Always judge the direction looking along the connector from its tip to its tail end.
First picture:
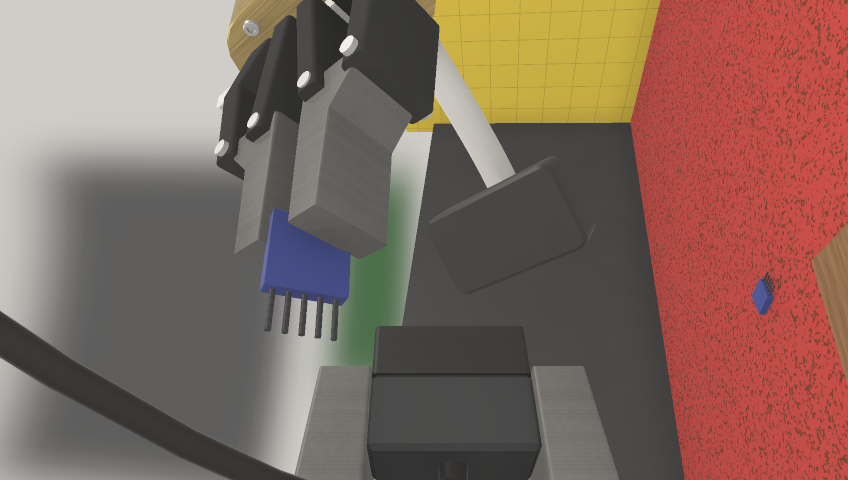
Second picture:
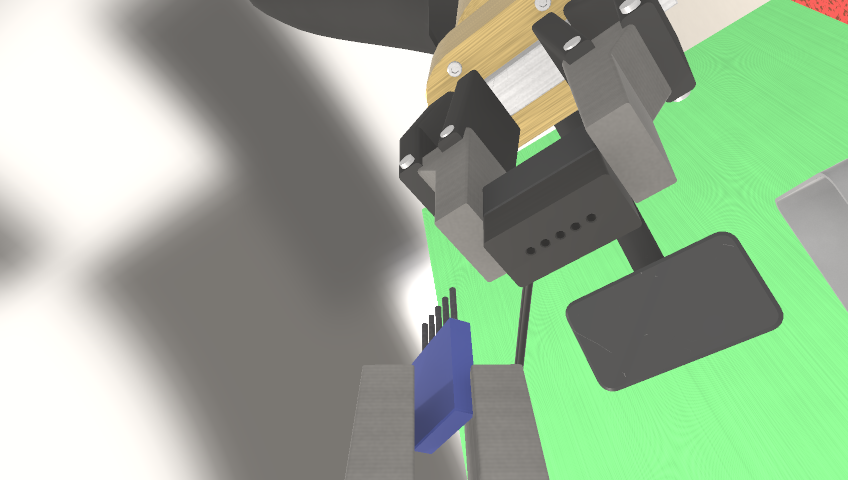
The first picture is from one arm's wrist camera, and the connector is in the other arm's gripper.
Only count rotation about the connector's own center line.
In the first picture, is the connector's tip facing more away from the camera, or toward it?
Toward
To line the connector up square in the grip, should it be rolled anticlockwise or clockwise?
Clockwise
